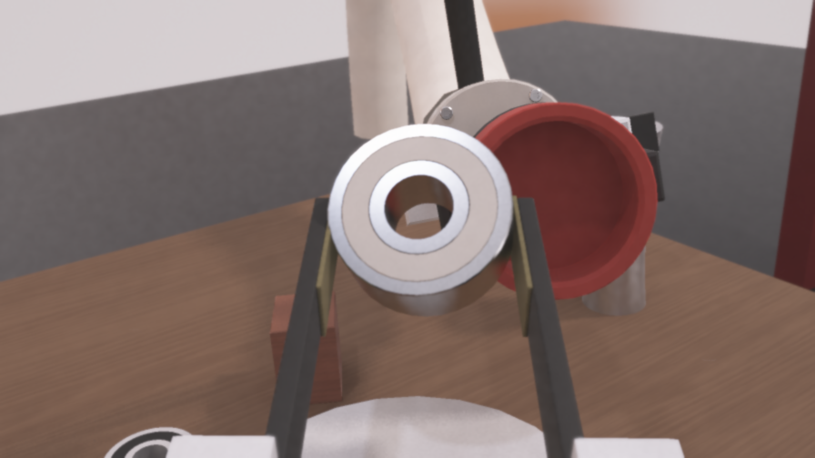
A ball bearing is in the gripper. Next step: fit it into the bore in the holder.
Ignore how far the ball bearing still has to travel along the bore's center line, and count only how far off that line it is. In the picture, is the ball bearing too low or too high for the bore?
It's too low in the picture.
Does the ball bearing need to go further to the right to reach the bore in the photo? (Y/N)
Y
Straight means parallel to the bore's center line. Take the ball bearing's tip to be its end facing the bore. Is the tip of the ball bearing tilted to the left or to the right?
The tip is tilted to the right.
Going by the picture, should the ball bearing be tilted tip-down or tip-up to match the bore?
tip-up
